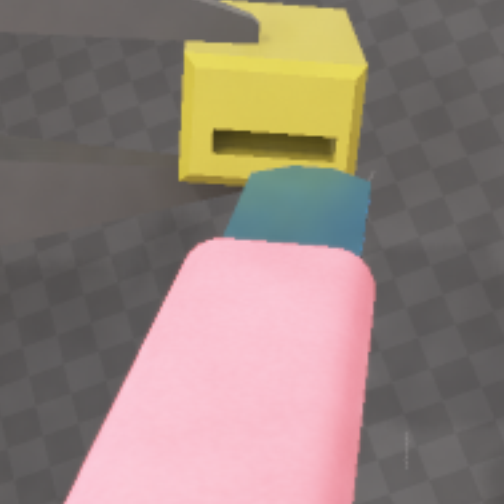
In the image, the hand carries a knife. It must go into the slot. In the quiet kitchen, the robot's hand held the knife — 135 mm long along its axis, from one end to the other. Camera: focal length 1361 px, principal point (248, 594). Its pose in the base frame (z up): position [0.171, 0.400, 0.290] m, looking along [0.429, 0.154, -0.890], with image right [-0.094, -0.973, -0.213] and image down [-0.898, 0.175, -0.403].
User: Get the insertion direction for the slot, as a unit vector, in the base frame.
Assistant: [0.85, 0.05, -0.52]
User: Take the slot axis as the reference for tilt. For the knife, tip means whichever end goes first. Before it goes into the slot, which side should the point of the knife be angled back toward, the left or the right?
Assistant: It should be angled back toward the left.
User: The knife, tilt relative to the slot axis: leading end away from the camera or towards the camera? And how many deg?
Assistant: away, 3 degrees
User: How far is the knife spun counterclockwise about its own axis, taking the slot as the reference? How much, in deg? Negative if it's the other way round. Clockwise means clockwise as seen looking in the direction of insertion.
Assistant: 2
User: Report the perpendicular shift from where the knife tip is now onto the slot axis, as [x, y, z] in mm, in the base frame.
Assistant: [0.5, 5.7, 1.3]
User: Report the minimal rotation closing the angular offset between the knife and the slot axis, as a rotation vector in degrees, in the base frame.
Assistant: [4, -3, 6]
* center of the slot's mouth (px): (274, 145)
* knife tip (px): (314, 169)
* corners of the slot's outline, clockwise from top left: (212, 128), (337, 137), (334, 162), (211, 153)
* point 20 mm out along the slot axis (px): (278, 181)
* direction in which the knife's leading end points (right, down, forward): [0.11, -0.52, 0.85]
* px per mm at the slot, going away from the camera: 6.1
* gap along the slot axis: 14 mm
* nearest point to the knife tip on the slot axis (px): (276, 170)
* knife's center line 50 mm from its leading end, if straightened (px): (336, 283)
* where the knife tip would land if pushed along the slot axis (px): (309, 145)
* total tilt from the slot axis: 8 degrees
